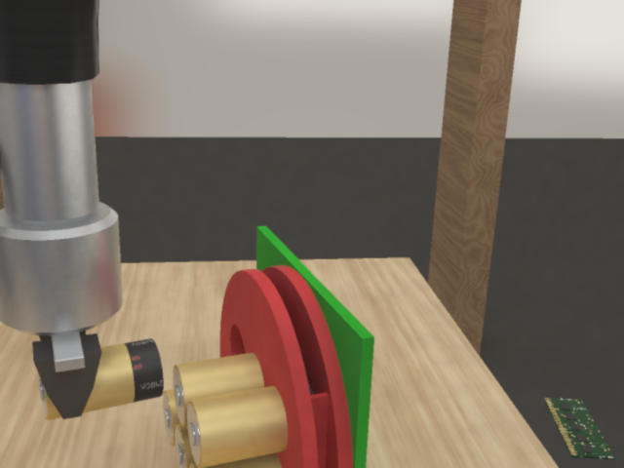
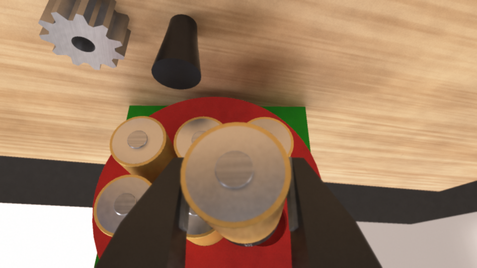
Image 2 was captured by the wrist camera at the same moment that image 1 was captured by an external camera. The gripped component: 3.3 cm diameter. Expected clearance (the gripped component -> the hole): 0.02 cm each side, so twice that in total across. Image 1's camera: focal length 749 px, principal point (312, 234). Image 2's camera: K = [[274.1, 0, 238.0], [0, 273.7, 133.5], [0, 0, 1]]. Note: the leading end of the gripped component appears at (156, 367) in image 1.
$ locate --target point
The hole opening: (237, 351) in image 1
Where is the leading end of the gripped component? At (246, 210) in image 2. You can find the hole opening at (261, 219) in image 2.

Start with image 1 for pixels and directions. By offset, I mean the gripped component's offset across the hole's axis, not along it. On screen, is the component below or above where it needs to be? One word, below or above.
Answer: below
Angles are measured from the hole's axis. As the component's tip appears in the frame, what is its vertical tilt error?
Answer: Tip tilted up
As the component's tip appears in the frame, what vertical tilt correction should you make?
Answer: Tip tilted down
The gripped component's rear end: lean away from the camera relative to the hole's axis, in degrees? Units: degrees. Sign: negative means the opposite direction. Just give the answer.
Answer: -4
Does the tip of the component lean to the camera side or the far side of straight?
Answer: It leans to the far side, by 4°.
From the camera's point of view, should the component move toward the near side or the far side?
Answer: Toward the far side.
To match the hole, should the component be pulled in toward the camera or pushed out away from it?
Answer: Pushed out
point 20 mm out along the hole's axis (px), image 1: (204, 356)
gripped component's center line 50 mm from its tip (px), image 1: (63, 385)
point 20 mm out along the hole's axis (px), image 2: (264, 213)
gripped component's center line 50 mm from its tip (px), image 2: (237, 181)
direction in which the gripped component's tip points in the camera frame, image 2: [0.09, 0.45, 0.89]
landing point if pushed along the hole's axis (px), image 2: (244, 226)
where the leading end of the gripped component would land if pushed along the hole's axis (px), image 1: (242, 354)
